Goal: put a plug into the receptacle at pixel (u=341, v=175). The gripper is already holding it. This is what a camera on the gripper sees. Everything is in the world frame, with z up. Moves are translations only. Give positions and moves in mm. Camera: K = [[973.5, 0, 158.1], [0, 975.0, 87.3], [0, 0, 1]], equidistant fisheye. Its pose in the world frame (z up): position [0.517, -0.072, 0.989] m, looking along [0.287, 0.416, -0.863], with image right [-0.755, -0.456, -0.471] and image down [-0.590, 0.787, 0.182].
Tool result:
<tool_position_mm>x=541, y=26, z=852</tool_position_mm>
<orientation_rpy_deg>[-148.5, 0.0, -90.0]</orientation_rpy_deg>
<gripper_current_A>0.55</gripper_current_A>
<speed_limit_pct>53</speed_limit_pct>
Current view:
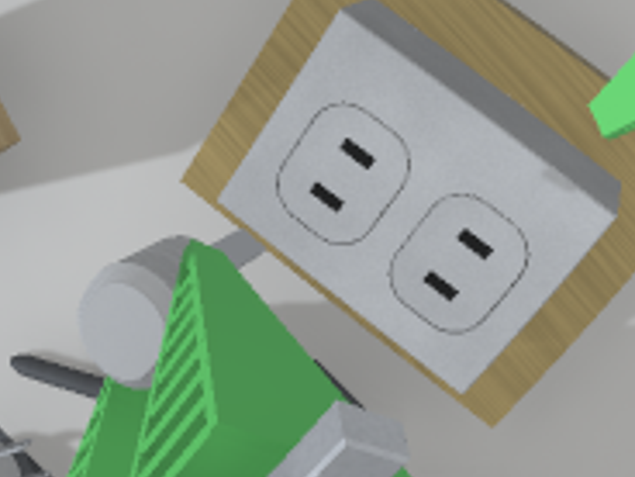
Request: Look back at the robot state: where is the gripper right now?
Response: x=541, y=26, z=852
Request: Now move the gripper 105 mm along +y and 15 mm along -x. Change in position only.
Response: x=-15, y=105, z=0
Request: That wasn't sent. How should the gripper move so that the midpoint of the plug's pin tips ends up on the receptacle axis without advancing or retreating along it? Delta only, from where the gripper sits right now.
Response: x=-3, y=-13, z=0
